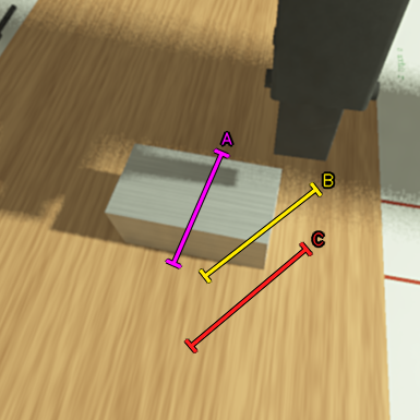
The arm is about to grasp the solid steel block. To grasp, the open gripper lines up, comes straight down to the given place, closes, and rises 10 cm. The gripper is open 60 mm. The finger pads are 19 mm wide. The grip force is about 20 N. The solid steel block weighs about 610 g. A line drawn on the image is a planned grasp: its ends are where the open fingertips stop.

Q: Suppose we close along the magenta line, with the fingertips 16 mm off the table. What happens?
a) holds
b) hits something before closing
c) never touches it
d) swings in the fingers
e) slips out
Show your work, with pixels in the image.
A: Open fingertips: (173, 263) and (221, 153)
Way in: clear.
The fingers overlap it by 16 mm from their tips.
Width at the pads: 36 mm
Once gripped, the pads press on it about 5° from head-on.
Weight: about 610 g
Center of mass: (200, 207), 1 mm horizontally from the middle of where it's gripped
The pads can hold that.
Answer: a
